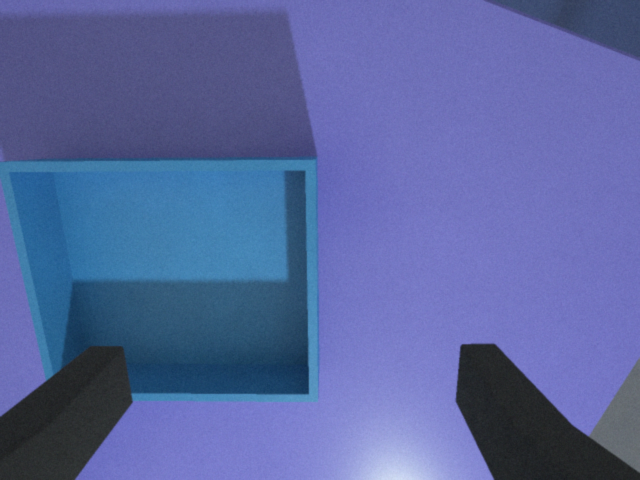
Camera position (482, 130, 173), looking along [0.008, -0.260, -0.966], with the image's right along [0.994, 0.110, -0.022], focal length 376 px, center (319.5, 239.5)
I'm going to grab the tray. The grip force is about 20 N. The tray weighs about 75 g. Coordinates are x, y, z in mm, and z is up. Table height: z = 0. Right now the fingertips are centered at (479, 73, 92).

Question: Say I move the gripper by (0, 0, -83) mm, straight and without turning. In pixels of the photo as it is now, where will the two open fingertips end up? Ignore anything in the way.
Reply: (220, 267) and (397, 264)

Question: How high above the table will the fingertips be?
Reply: 9 mm

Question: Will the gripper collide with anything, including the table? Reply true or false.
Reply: false

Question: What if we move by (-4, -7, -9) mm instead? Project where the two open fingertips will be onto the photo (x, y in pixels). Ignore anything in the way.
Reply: (130, 376) and (427, 375)

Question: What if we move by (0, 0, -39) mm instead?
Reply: (185, 307) and (419, 305)

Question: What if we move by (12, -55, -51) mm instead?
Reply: (222, 418) and (419, 418)

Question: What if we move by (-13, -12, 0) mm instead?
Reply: (78, 409) and (396, 409)

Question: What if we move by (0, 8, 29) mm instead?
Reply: (40, 436) and (525, 436)

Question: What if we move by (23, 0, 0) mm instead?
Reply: (220, 385) and (551, 384)

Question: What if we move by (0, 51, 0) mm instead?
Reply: (123, 170) and (507, 163)

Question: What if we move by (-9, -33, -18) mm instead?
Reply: (132, 427) and (390, 427)
